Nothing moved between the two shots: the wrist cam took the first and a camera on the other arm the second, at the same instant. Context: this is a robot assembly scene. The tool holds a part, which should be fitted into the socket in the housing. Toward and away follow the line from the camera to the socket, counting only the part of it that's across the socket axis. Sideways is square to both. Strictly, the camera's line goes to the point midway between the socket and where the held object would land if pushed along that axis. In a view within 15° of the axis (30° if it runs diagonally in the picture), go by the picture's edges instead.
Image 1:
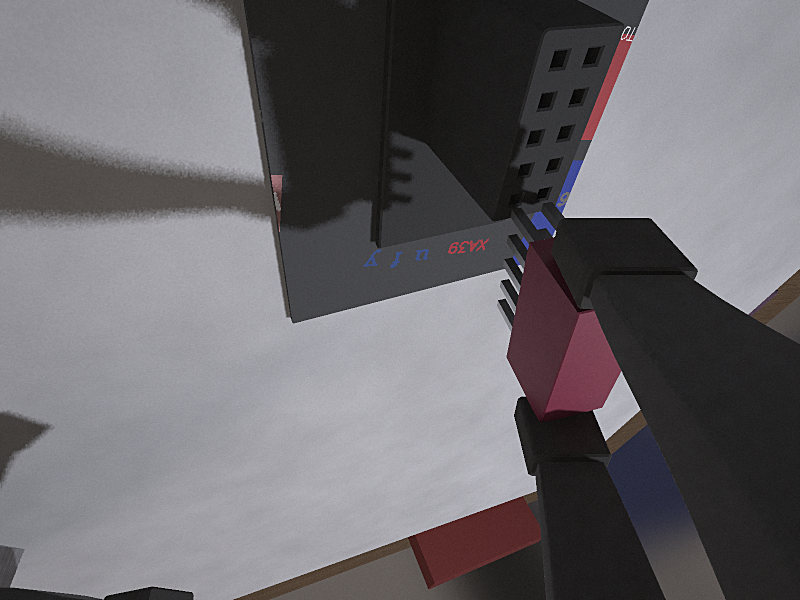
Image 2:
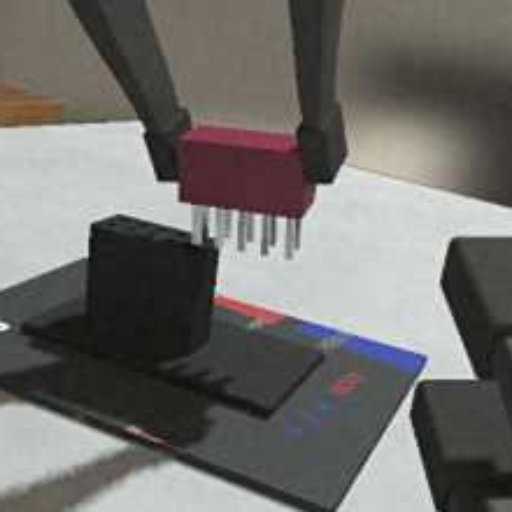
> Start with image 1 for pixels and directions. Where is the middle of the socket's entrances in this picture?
(550, 135)
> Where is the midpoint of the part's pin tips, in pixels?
(521, 258)
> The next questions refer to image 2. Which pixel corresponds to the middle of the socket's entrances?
(155, 231)
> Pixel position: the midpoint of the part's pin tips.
(246, 245)
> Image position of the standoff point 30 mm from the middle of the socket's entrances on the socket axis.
(162, 146)
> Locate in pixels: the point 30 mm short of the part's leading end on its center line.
(247, 159)
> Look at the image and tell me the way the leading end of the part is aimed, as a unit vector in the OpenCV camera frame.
[0.00, 0.89, 0.46]
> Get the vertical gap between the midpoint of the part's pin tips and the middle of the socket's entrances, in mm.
3 mm
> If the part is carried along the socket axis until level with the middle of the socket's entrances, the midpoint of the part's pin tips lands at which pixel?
(245, 253)
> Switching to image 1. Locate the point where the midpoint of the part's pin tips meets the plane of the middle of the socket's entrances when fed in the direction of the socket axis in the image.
(516, 252)
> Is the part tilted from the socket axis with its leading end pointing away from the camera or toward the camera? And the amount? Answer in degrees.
away, 8.4°
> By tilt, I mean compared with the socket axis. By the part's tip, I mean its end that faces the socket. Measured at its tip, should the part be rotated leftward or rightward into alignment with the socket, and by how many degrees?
Leftward, 4.5°
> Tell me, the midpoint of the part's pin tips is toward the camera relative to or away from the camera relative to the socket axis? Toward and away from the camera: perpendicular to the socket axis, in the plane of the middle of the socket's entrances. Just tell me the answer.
away
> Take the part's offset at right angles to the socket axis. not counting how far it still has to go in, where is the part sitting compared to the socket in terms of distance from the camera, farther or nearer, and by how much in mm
farther, 24 mm
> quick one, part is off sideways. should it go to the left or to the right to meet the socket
to the right
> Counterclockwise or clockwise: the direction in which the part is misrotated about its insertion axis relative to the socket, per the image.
counterclockwise
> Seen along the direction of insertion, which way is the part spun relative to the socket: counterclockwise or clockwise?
It's spun counterclockwise.
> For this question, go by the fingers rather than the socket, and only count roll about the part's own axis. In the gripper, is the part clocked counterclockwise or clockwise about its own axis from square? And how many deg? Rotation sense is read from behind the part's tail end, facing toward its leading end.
counterclockwise, 4.9°
